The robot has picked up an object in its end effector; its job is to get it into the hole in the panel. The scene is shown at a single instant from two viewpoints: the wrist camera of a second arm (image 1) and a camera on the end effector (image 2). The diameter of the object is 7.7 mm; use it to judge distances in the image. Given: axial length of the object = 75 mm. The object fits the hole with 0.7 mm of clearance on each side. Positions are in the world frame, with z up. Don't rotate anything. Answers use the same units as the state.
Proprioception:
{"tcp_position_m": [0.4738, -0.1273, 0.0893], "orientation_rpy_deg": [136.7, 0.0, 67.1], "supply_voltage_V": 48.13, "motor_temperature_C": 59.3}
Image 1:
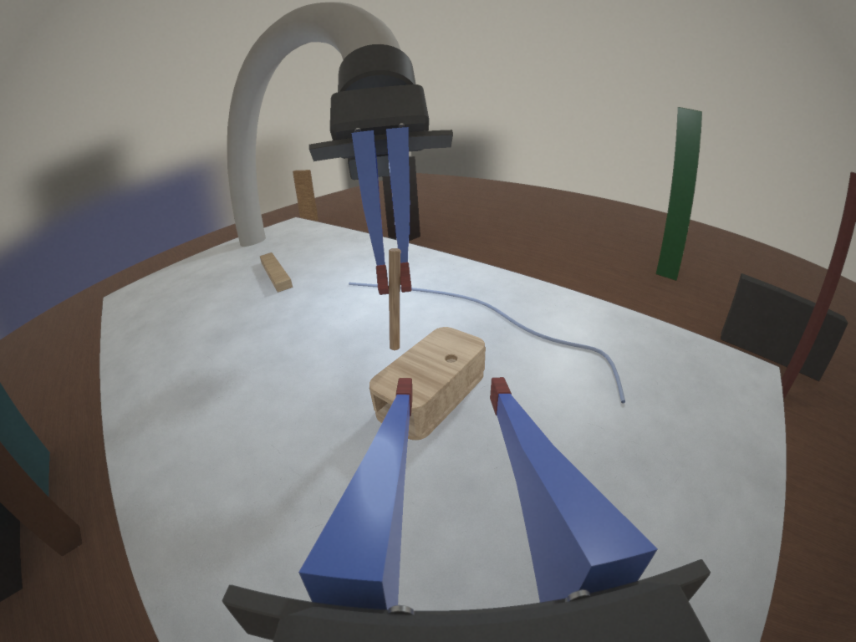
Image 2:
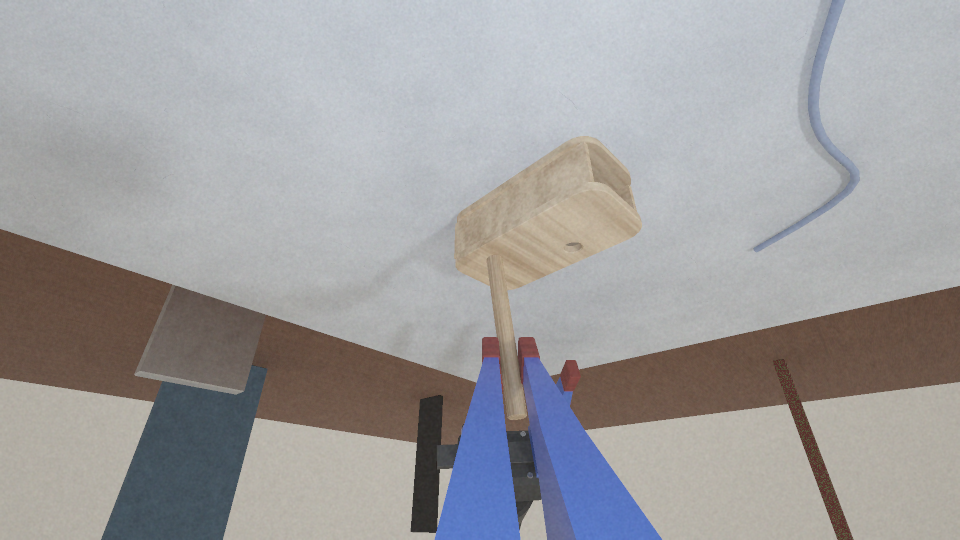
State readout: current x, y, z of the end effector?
[0.4738, -0.1273, 0.0893]
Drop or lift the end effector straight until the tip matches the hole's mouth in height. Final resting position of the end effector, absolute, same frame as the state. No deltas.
[0.4738, -0.1273, 0.0788]
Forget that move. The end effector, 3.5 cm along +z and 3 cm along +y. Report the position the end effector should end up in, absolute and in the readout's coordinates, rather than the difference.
[0.4738, -0.0973, 0.1243]
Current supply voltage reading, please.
48.13 V
